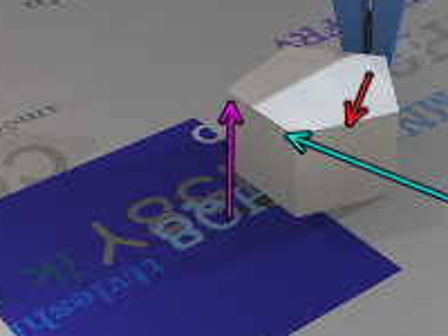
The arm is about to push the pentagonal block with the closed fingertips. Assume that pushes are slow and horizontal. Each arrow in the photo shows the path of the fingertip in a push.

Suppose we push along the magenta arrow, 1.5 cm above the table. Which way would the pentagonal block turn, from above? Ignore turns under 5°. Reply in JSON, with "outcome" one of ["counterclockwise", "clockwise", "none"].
{"outcome": "clockwise"}
